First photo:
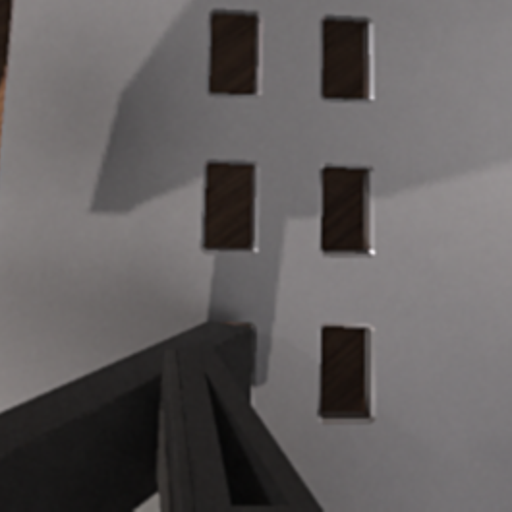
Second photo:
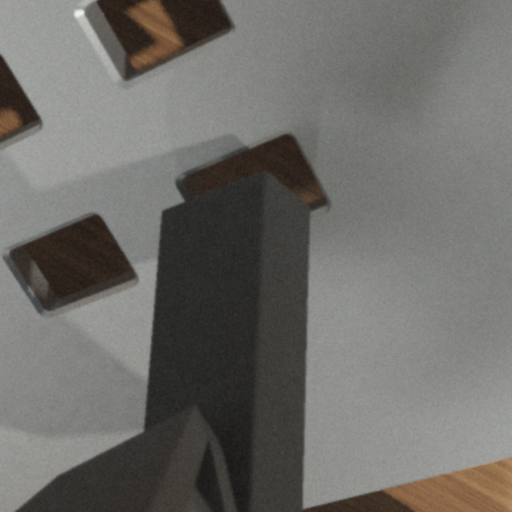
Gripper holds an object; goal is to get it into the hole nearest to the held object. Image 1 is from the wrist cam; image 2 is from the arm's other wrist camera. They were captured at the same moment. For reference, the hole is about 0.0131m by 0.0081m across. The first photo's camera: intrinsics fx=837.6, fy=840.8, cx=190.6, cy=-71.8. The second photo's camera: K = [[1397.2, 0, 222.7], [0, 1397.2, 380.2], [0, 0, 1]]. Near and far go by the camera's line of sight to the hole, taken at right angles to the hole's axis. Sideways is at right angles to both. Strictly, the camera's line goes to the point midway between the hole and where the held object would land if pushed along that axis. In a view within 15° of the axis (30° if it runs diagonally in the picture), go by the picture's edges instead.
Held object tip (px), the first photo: (228,369)
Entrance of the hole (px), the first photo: (226,372)
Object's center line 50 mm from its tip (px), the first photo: (27,489)
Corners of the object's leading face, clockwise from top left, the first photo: (206,319), (253,326), (251,421), (203,411)
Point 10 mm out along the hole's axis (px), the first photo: (237,395)
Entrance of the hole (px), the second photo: (251,193)
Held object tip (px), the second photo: (235,207)
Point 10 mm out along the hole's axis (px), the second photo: (215,242)
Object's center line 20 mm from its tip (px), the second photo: (225,394)
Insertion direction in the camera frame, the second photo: [0.34, -0.54, 0.77]
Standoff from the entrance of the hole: 0.002 m
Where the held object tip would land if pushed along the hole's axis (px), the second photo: (243,197)
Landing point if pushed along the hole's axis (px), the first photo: (226,365)
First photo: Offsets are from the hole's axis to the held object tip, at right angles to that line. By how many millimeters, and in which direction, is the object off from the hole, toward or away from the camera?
1 mm toward the camera
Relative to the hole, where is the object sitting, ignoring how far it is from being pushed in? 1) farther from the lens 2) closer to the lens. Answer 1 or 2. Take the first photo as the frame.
2
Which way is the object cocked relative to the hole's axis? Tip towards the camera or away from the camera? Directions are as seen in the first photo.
Away
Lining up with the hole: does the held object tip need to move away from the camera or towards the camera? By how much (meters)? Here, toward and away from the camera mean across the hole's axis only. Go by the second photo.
Towards, 0.001 m
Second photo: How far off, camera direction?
1 mm too far from the camera.
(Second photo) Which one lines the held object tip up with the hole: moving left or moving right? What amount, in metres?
0.000 m
